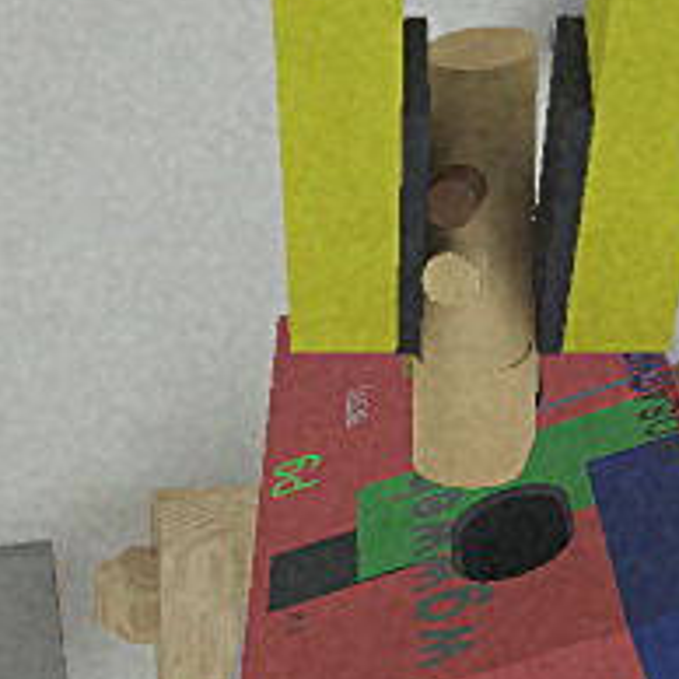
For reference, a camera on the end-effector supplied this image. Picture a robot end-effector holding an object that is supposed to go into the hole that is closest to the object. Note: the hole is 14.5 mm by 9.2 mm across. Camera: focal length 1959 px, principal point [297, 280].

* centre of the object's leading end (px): [474, 453]
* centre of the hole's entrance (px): [511, 530]
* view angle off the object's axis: 67°
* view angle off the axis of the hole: 63°
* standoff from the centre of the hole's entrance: 9.5 mm
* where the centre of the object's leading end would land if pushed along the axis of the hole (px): [512, 552]
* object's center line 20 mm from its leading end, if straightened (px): [390, 231]
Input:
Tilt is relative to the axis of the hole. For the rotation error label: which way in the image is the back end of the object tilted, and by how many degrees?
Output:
Right, 20°
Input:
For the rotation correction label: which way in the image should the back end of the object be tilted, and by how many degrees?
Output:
Left, 20°
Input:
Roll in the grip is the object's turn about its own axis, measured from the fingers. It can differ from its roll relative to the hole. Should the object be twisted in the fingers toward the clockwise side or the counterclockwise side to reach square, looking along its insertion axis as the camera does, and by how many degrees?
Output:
the counterclockwise side, 13 degrees
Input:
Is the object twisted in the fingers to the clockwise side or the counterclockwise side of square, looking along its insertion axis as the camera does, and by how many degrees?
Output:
the clockwise side, 13 degrees
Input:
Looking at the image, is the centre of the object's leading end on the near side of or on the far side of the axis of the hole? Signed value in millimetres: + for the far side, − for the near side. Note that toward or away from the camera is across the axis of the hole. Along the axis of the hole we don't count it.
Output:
-3.8
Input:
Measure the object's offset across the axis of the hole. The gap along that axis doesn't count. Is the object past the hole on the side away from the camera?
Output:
No
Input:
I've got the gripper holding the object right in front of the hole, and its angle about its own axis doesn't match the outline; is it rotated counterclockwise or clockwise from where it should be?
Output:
It's rotated 13° clockwise from where it should be.
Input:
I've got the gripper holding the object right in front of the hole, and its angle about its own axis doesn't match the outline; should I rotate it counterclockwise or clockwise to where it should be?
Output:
Rotate it 13° counterclockwise.
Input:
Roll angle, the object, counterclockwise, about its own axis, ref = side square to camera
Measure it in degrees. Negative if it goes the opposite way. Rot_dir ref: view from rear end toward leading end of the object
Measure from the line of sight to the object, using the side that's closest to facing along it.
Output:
-10
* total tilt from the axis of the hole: 20°
